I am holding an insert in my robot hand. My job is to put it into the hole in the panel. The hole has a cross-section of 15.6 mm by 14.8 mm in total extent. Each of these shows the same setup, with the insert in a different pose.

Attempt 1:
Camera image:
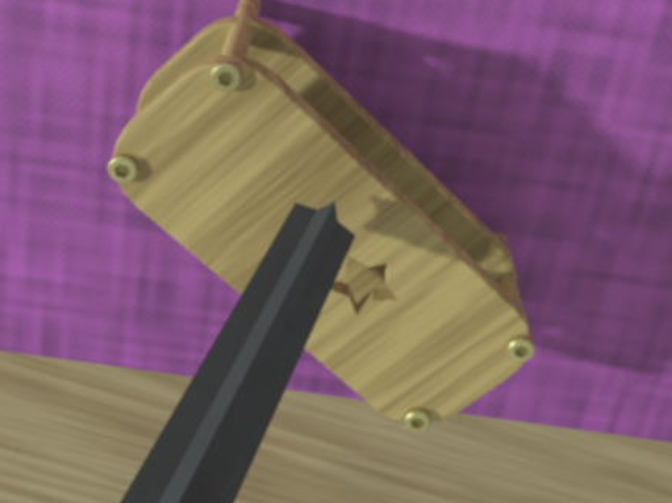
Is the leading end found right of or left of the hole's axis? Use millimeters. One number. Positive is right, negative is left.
-9
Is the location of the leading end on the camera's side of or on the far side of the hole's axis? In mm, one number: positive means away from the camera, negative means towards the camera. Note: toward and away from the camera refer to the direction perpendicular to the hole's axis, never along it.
-21

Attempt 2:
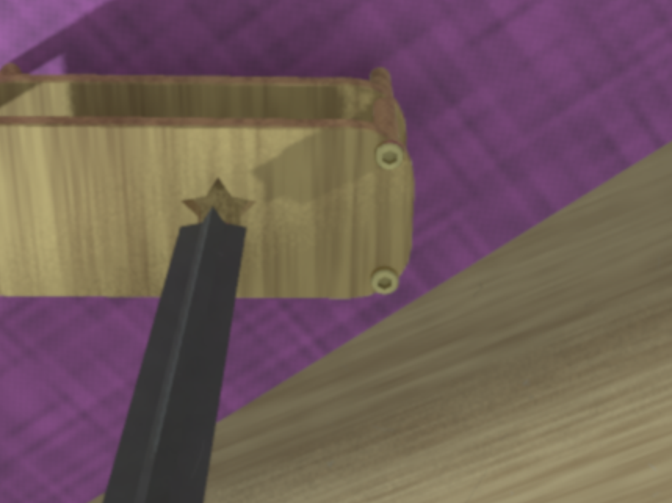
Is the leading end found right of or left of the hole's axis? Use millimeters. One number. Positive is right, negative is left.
0
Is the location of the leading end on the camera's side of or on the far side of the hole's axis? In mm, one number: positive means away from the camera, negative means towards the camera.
0

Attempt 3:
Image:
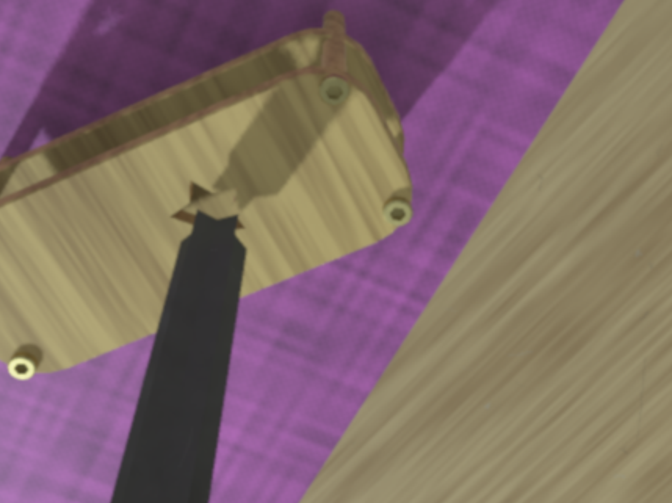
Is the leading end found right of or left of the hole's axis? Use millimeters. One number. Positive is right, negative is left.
2
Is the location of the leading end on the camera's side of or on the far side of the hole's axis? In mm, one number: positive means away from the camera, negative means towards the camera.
1

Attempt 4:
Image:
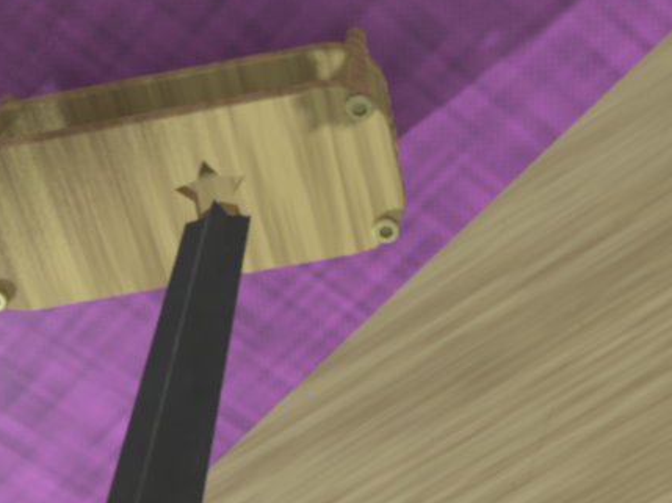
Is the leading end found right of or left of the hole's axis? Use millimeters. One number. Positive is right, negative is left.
3
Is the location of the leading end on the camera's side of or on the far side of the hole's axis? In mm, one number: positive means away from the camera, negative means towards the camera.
-2

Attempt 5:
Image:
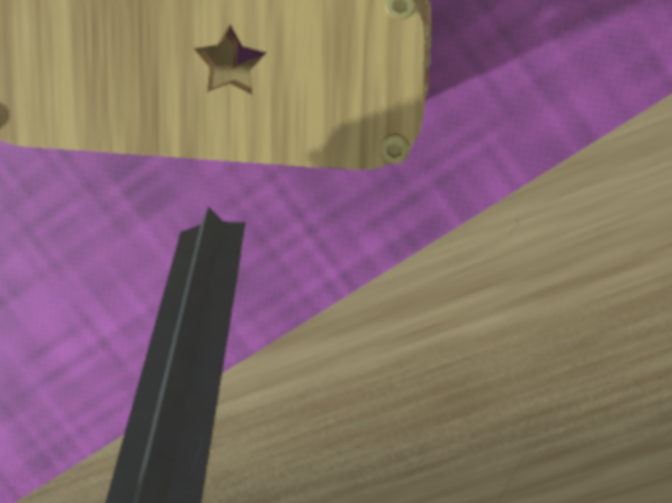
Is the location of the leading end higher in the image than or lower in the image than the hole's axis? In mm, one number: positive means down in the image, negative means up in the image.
32

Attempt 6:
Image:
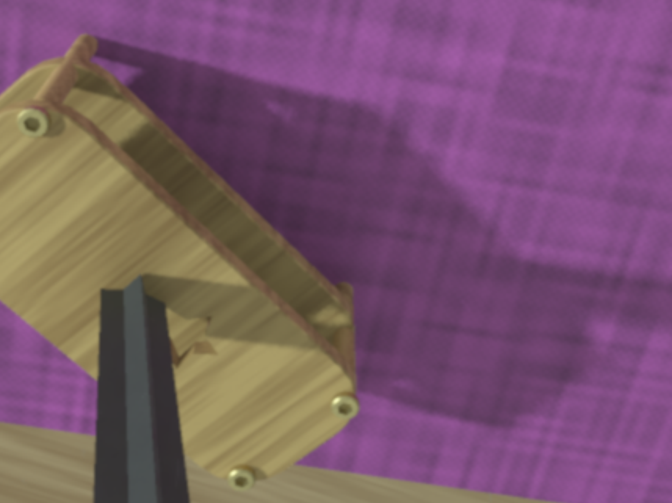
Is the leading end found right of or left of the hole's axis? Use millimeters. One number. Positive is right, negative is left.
-12
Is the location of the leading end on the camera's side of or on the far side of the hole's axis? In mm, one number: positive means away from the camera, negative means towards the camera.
-6
